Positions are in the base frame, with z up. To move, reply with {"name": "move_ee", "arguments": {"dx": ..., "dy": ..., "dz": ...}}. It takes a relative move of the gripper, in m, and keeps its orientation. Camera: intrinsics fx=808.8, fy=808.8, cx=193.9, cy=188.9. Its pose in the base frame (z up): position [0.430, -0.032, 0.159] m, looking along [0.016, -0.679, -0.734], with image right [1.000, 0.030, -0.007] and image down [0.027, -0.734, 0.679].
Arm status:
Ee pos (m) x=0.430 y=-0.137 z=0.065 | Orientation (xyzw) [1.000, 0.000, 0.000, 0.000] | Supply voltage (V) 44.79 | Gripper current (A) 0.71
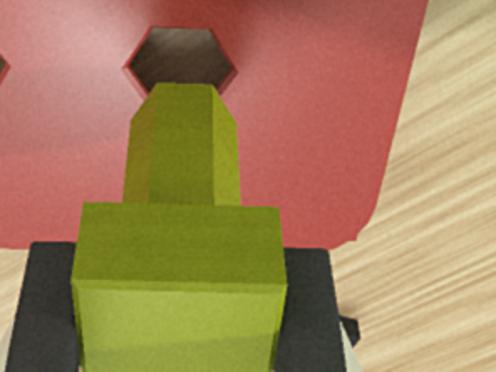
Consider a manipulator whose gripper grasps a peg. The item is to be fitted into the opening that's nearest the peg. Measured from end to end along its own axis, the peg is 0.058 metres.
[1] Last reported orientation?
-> [1.000, 0.000, 0.000, 0.000]
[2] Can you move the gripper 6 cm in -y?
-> {"name": "move_ee", "arguments": {"dx": 0.000, "dy": -0.060, "dz": 0.000}}
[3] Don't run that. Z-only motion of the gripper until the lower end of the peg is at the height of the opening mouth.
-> {"name": "move_ee", "arguments": {"dx": 0.000, "dy": 0.000, "dz": -0.010}}
